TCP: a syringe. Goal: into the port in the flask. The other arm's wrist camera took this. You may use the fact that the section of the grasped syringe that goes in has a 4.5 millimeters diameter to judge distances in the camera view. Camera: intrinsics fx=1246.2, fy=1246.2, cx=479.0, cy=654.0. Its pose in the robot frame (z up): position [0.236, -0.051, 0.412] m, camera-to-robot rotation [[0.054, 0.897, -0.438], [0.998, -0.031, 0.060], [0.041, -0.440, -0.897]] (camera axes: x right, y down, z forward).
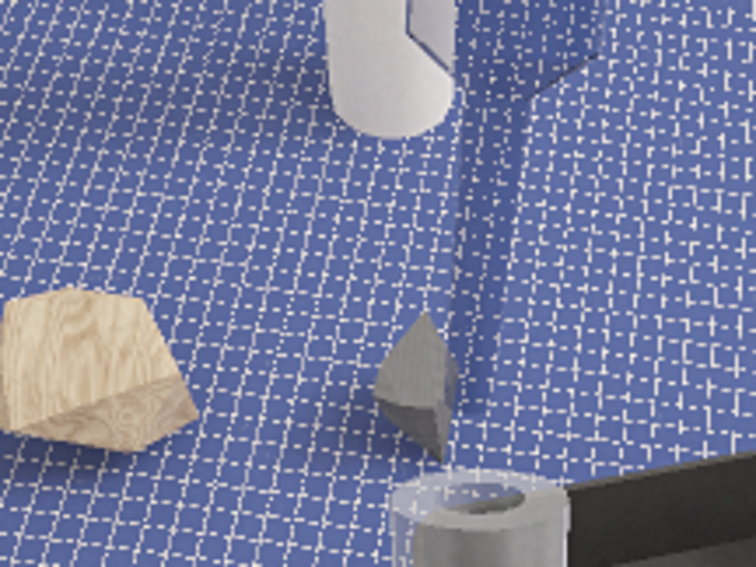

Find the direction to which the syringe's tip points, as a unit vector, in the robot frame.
[0.50, -0.09, -0.86]
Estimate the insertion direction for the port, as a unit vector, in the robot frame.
[0.60, 0.00, -0.80]
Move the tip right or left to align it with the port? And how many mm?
0.9 mm right
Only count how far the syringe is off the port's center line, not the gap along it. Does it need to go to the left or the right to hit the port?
right
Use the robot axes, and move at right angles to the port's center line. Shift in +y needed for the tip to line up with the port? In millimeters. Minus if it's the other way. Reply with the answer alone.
1.0
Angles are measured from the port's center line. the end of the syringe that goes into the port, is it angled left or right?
left
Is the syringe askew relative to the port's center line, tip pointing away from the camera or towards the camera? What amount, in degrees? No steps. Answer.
6 degrees away
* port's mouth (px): [479, 497]
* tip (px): [467, 404]
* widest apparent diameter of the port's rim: 92 px
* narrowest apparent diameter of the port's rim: 31 px
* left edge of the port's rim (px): [433, 497]
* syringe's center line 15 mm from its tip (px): [487, 197]
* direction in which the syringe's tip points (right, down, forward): [-0.10, 0.83, 0.55]
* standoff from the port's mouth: 7.6 mm
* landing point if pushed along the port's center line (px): [467, 501]
